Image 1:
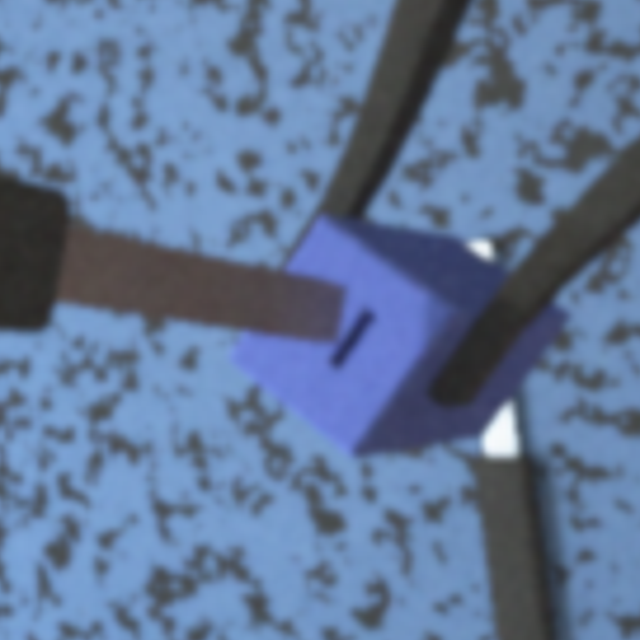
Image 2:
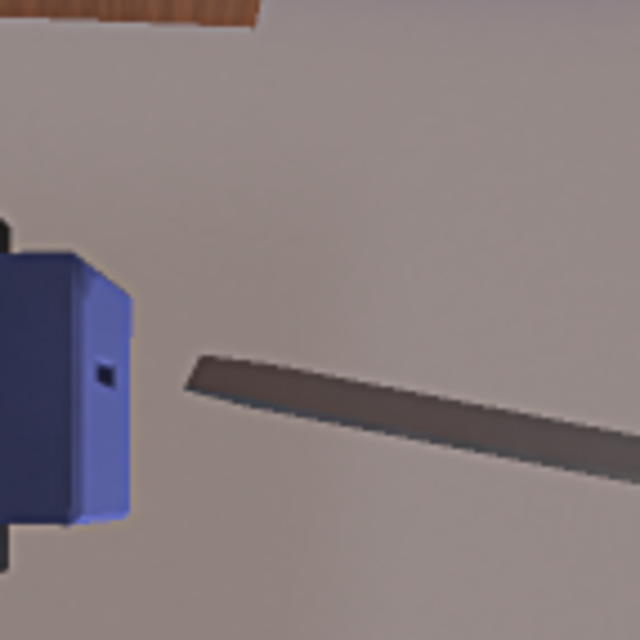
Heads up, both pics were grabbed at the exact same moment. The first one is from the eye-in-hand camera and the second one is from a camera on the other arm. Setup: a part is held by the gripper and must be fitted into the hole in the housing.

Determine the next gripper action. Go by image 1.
Swing the part's rear end 5° down in the image and 10° closer to the camera, pivoting on its tip. Roll it 27° clockwise, as seen from its rear end. Shift the part 4.2 mm down in the image and 2.5 mm farther from the camera. Then push it straight in.
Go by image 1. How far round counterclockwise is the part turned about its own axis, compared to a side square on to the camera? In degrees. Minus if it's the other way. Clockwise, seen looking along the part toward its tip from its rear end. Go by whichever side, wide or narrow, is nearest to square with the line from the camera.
1
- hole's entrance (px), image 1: [352, 338]
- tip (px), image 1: [341, 314]
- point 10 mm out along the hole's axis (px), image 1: [330, 339]
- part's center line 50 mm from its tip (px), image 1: [154, 281]
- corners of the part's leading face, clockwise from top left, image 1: [345, 286], [348, 286], [338, 343], [335, 342]
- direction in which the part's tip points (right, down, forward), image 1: [0.71, 0.10, 0.70]
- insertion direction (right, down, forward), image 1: [0.58, 0.01, 0.82]
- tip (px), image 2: [192, 371]
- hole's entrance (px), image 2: [106, 373]
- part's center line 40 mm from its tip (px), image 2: [536, 439]
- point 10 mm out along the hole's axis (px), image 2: [188, 372]
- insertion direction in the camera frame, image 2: [-0.99, -0.01, 0.16]
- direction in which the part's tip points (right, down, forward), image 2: [-0.97, -0.20, 0.12]
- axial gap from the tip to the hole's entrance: 11.2 mm
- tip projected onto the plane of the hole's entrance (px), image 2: [98, 372]
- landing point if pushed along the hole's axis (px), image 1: [366, 315]
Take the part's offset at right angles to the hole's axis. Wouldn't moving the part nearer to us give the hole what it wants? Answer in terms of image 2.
No
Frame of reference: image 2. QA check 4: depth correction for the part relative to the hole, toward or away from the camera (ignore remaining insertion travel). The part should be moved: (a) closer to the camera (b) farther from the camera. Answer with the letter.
b
